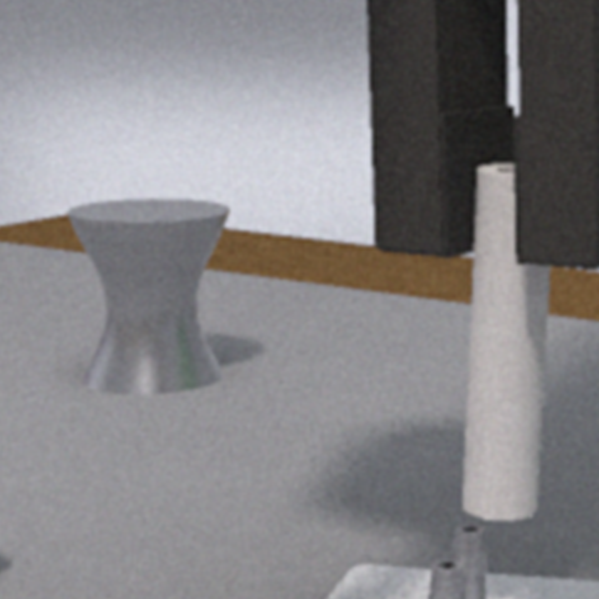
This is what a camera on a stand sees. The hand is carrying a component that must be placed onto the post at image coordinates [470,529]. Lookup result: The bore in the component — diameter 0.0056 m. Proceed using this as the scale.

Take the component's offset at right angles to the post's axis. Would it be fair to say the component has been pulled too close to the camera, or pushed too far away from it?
pushed
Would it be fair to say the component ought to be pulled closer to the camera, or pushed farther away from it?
pulled
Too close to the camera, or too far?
Too far.
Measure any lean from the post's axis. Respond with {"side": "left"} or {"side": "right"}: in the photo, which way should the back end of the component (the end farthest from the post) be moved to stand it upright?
{"side": "left"}
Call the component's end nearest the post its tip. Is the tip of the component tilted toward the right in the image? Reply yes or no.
no
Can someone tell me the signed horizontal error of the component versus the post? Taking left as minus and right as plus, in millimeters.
+4 mm
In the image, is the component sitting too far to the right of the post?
Yes
